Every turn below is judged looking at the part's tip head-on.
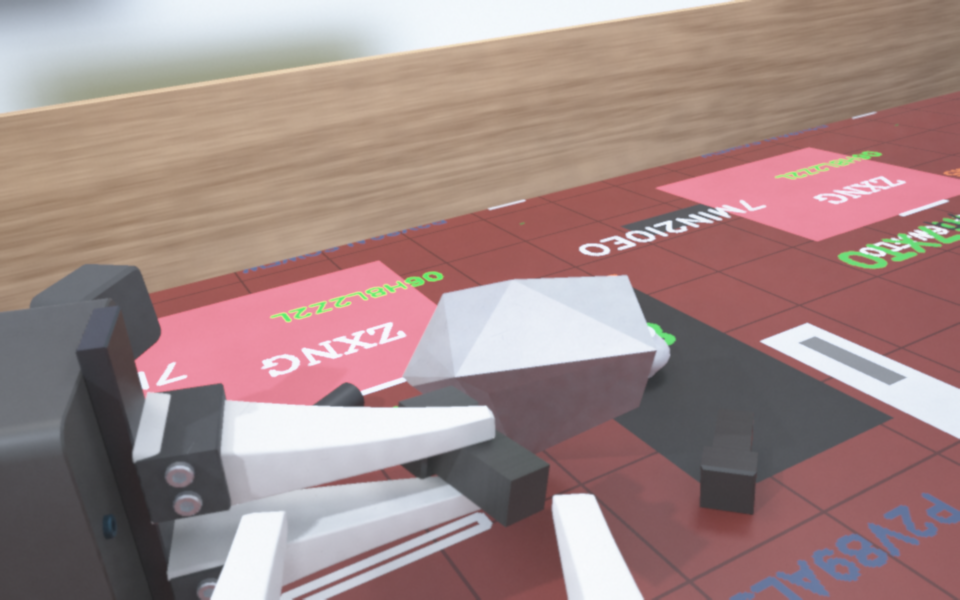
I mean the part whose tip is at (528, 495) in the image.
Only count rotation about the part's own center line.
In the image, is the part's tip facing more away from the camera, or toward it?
toward
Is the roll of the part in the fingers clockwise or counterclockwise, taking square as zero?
clockwise
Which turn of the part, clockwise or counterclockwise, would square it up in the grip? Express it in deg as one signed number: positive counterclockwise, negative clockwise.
10
